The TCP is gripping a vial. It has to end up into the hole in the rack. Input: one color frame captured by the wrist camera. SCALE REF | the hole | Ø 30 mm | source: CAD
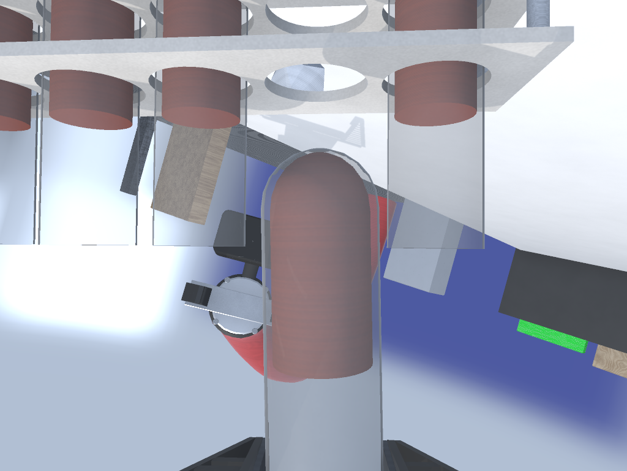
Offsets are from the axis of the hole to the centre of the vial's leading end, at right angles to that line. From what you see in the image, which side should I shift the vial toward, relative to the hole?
The left
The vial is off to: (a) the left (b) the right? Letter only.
b
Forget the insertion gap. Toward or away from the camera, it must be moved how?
Away from the camera
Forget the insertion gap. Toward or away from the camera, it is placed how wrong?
Too much toward the camera
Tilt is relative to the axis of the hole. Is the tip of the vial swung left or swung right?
It's swung left.
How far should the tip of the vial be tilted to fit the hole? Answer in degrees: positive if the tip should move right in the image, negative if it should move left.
+2°
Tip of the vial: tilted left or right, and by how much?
Left by 2°
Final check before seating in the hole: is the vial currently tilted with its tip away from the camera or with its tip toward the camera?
It is tilted with its tip 2° toward the camera.
